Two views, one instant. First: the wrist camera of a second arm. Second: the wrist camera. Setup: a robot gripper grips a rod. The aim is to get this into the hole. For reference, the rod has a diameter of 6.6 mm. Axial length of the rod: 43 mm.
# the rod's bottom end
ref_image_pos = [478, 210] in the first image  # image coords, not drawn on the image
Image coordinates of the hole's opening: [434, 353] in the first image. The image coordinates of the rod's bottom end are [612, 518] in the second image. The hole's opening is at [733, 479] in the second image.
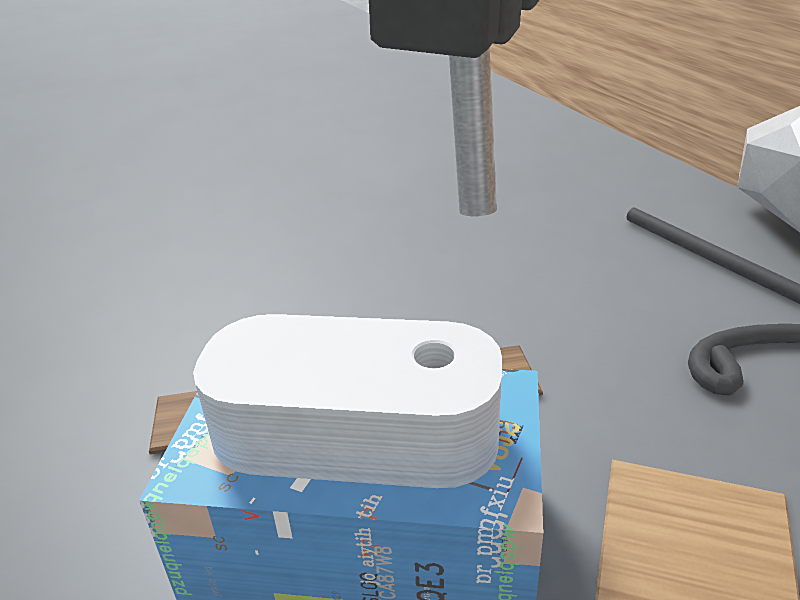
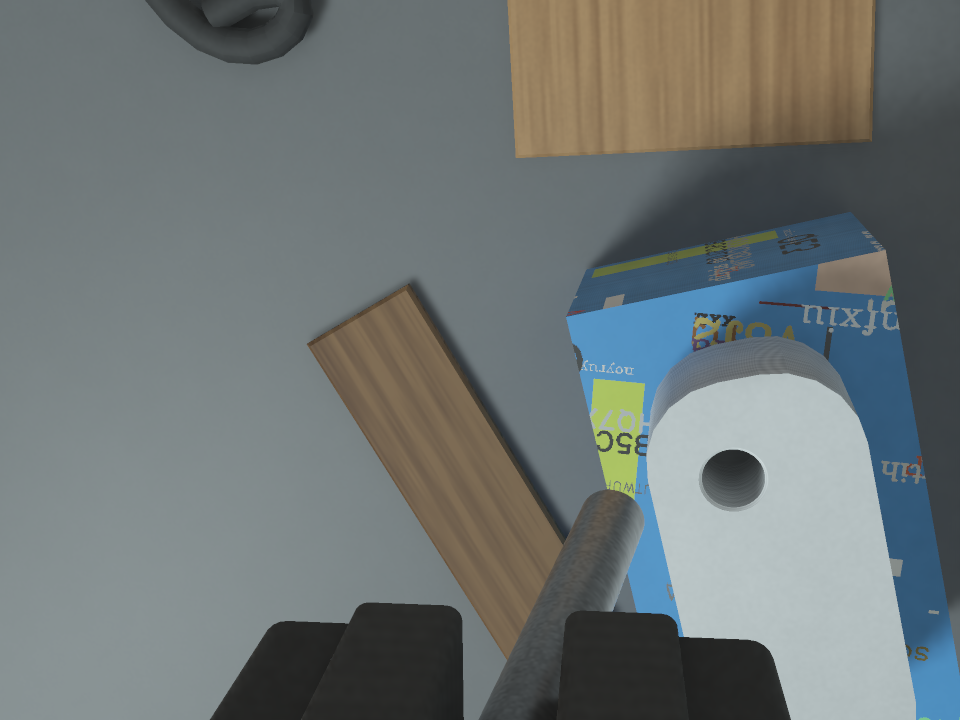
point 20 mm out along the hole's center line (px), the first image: [432, 259]
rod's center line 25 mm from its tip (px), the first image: [469, 62]
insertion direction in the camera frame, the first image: [0.04, 0.82, 0.57]
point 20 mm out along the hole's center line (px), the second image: [740, 549]
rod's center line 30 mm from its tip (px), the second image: [533, 701]
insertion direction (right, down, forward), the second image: [0.17, -0.27, 0.95]
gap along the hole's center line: 23.3 mm
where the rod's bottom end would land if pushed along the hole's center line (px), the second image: [624, 442]
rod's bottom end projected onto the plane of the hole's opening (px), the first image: [476, 317]
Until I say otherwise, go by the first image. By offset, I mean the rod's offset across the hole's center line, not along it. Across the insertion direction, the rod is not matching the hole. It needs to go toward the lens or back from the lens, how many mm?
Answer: Toward the lens, 11.3 mm.
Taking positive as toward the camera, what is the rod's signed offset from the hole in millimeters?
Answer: -11.3 mm
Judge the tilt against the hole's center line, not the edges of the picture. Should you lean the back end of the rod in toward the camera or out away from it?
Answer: toward
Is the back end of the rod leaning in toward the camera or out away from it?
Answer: away
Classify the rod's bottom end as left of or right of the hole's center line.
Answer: right
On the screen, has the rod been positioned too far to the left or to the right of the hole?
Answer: It has been positioned too far to the right.
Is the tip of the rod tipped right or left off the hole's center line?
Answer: right
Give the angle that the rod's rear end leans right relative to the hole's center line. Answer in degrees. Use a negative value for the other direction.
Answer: -4
